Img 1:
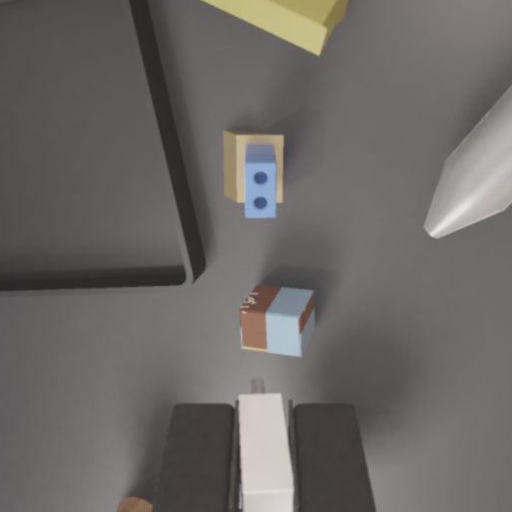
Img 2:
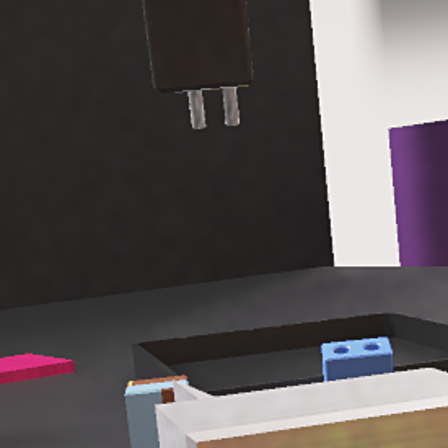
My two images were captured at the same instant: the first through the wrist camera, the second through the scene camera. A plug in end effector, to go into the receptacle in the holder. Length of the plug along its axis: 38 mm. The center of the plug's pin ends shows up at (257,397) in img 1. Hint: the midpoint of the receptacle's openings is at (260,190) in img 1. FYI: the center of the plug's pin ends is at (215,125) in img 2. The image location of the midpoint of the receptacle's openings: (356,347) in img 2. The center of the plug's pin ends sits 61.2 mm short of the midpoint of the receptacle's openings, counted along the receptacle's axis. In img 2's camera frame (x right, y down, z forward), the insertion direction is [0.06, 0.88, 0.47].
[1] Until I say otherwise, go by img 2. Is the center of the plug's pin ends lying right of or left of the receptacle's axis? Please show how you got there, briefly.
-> Tip at (215,125), receptacle at (356,347)
Gap along the axis ≈ 61.2 mm
Pushed straight in, it lands at (241,356)
Its miss has a component of 115.5 px left
Scale that way ≈ 3.86 px/mm
Offset = 115.5 / 3.86 = 29.9 mm
Answer: left
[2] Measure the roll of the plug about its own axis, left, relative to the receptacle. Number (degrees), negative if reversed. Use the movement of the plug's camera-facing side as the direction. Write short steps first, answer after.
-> Across its tip, its midline runs from (192,127) to (239,123)
Matched to the receptacle, that would run from (192,127) to (239,123)
So it's rolled about 0°
Answer: 0
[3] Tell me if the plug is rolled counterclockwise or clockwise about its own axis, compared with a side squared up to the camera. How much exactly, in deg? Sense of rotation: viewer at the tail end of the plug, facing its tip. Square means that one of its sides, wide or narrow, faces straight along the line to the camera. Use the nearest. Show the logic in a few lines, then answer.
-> Across its tip, its midline runs from (192,127) to (239,123)
Square to the camera, that would run from (192,127) to (239,123)
So it's rolled about 0°
Answer: 0 degrees
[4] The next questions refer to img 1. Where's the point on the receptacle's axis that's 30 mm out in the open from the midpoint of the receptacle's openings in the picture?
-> (262,228)
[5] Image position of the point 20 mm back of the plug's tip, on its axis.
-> (262,457)
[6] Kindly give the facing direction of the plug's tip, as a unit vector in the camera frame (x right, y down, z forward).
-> [-0.06, -0.38, 0.92]
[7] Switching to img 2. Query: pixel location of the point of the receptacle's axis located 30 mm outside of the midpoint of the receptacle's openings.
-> (349,239)
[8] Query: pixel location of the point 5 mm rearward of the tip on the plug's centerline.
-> (213,104)
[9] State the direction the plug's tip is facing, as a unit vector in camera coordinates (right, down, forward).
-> [0.06, 0.86, 0.51]
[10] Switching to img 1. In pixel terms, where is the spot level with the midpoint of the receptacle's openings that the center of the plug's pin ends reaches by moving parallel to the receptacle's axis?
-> (255,278)
